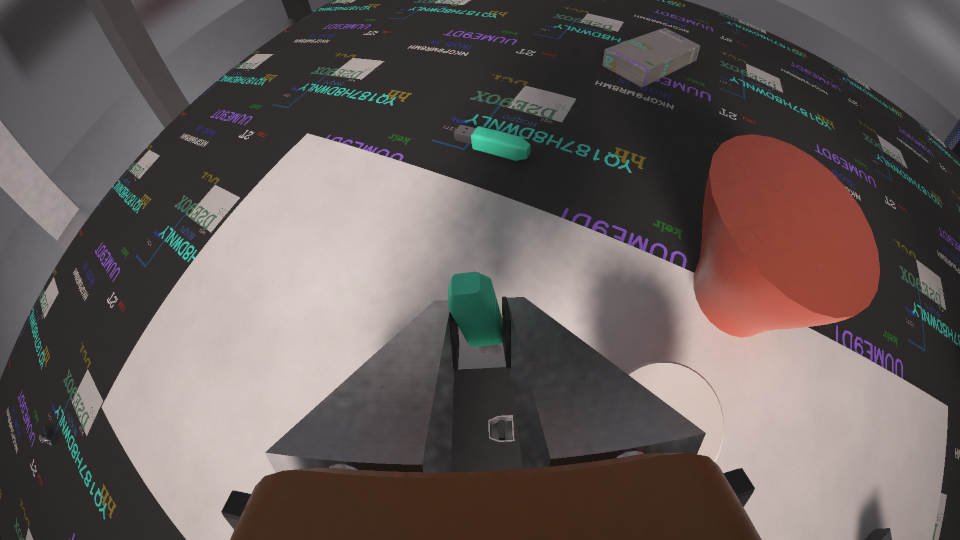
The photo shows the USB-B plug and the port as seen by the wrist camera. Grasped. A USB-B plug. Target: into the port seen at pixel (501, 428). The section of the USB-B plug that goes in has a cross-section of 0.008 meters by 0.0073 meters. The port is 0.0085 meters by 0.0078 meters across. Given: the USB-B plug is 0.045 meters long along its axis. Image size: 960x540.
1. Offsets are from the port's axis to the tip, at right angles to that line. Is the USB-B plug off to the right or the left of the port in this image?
The left
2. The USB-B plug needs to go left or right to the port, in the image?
Right
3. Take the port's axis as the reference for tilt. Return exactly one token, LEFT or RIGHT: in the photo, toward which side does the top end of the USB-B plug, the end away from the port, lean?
LEFT
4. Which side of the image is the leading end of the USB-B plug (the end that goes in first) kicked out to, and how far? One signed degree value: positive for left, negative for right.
-5°
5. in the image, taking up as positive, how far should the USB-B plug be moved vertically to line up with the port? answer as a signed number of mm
-30 mm
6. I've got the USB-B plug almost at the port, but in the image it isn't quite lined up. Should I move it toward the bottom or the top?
bottom
